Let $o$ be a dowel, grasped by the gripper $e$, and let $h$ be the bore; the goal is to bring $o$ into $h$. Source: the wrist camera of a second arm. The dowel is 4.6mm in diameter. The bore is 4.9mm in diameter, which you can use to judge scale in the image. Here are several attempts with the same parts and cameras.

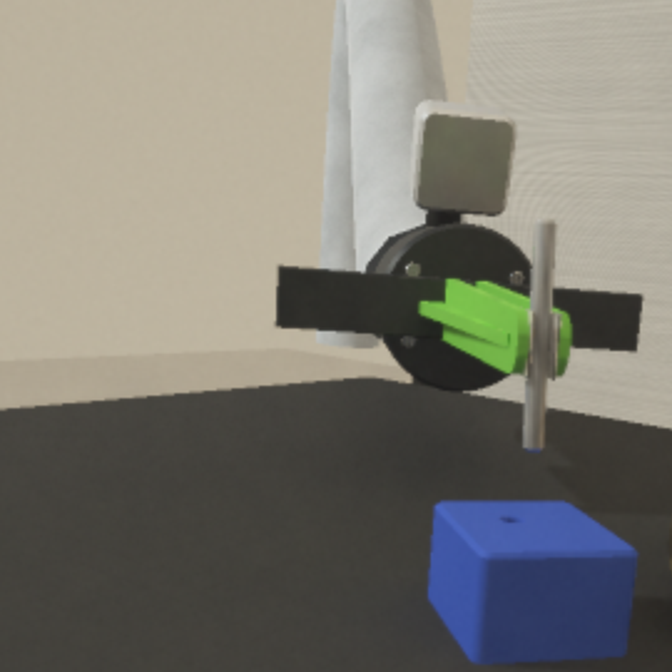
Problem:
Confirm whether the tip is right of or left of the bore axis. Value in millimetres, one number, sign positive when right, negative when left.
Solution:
3.1
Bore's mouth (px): (512, 519)
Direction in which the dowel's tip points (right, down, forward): [-0.05, 0.98, 0.20]

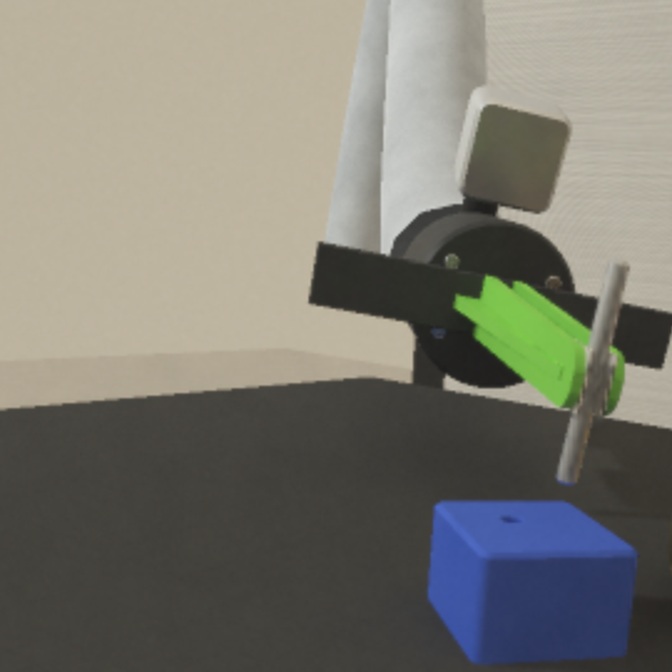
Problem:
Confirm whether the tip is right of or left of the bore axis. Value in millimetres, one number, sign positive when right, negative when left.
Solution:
11.0
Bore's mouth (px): (512, 519)
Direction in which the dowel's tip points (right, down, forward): [-0.21, 0.94, 0.25]

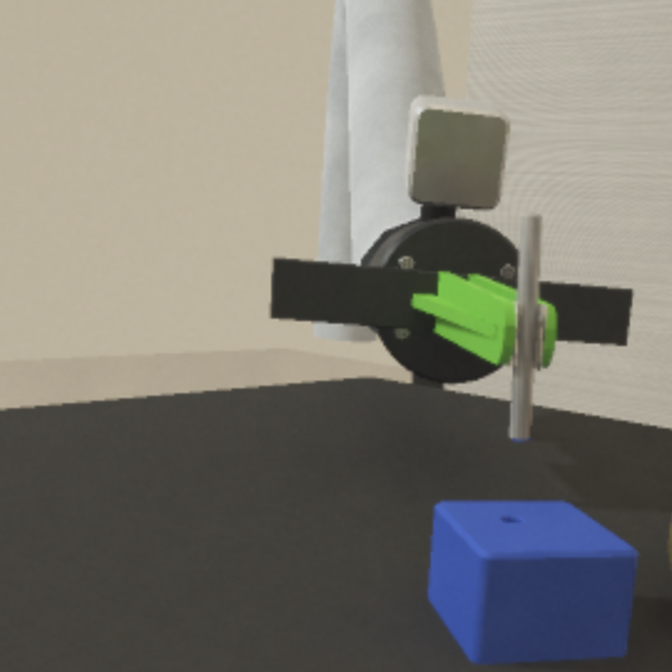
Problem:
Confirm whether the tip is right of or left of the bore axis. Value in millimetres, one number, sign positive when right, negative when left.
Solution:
0.0
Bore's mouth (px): (512, 519)
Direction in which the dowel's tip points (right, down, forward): [-0.05, 0.98, 0.19]

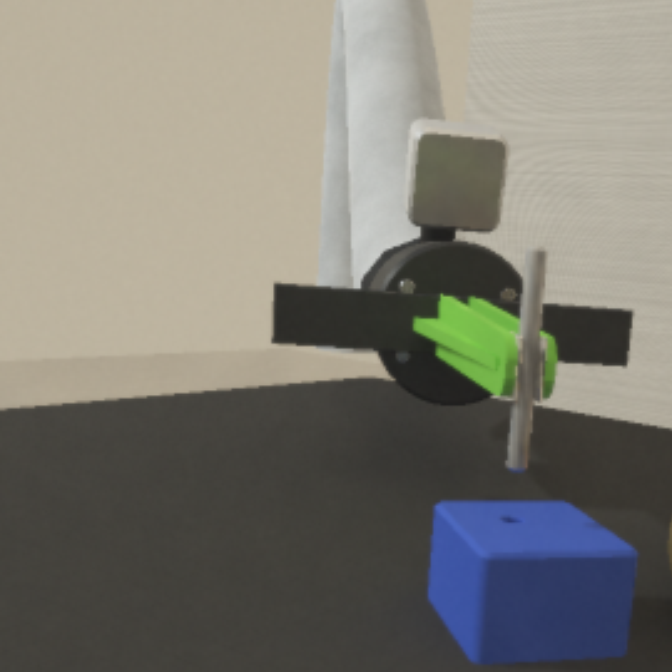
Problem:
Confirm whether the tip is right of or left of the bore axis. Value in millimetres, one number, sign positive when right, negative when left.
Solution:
0.0
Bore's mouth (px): (512, 519)
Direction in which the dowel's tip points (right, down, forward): [-0.08, 0.98, 0.21]

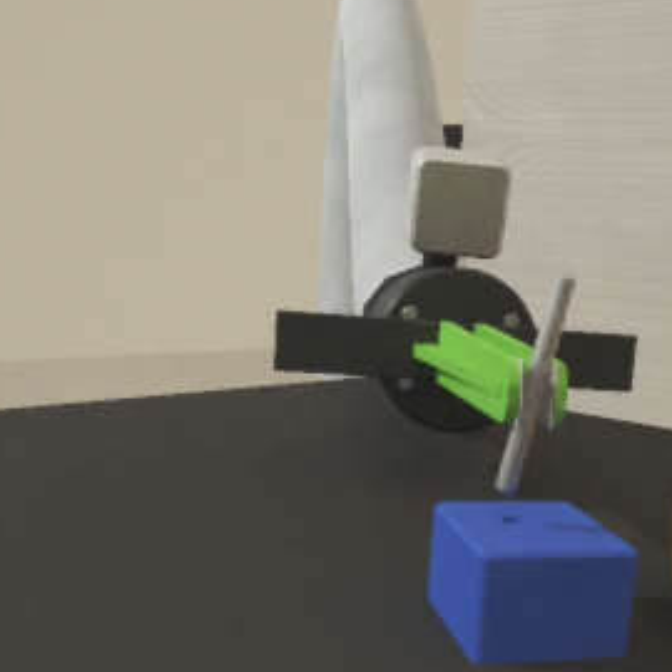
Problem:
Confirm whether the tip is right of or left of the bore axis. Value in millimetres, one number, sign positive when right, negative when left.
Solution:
-2.3
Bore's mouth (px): (512, 519)
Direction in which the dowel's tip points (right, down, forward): [-0.26, 0.94, 0.20]

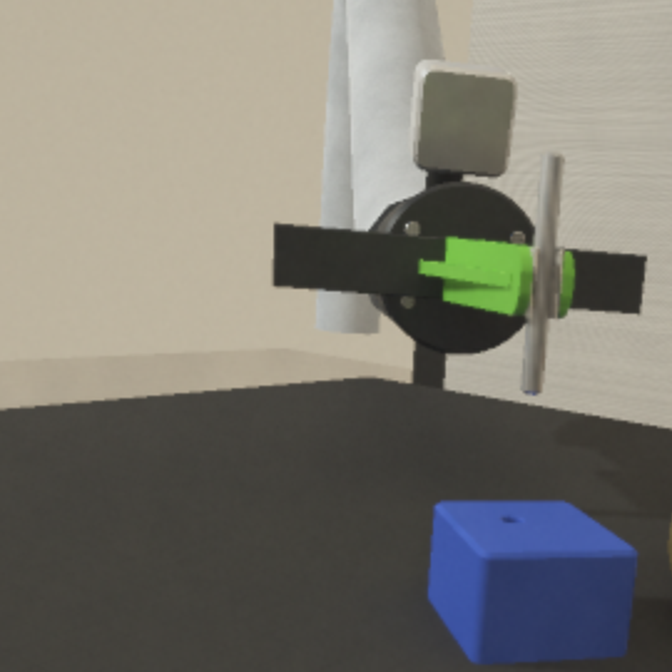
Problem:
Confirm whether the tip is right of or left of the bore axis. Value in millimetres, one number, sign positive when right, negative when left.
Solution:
1.6
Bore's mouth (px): (512, 519)
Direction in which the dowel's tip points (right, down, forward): [-0.08, 0.98, 0.21]

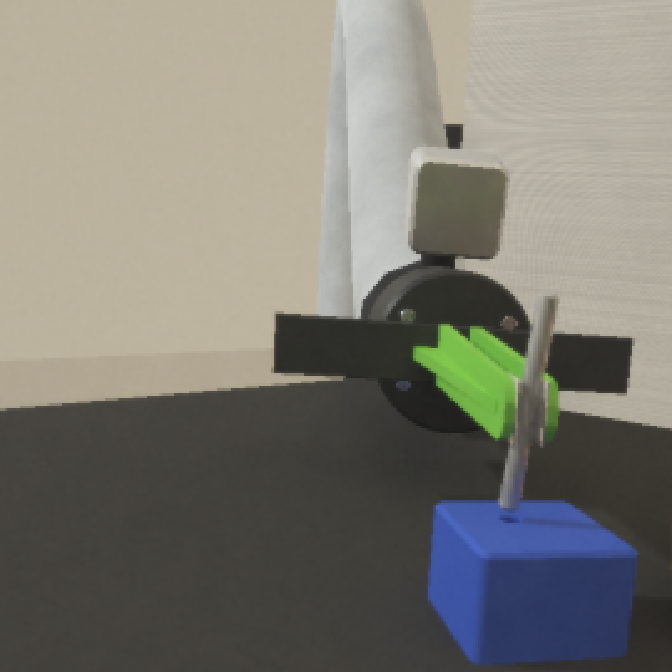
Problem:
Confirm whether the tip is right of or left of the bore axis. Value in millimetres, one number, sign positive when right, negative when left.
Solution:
-1.2
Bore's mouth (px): (512, 519)
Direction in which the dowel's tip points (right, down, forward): [-0.17, 0.96, 0.23]
